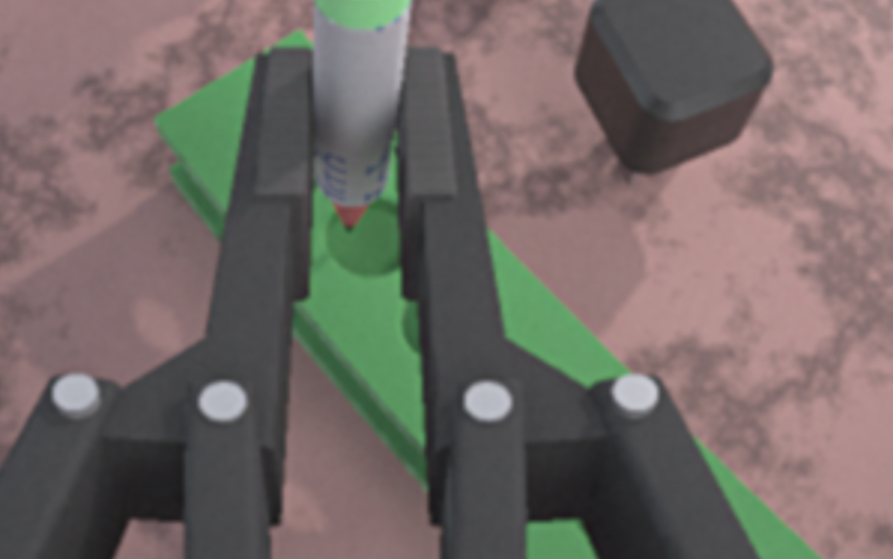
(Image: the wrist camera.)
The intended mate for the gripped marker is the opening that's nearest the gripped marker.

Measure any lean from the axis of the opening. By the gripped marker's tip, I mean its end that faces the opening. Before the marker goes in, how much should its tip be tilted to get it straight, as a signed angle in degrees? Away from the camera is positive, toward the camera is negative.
-4°
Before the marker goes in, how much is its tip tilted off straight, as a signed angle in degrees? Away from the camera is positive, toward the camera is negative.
+4°
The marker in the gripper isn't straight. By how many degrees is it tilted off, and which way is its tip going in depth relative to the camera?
4°, tip away from the camera
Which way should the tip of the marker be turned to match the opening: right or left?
Right
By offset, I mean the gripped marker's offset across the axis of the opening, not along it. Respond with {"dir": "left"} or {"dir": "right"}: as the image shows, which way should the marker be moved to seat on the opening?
{"dir": "right"}
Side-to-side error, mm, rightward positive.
-3.9 mm
